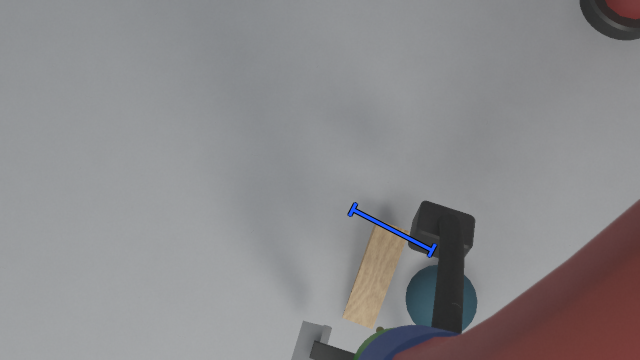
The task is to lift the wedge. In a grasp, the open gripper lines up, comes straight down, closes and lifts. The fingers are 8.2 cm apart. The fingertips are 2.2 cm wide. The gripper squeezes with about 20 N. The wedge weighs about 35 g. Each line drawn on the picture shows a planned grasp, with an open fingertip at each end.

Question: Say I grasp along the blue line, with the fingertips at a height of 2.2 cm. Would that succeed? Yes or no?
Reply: Yes
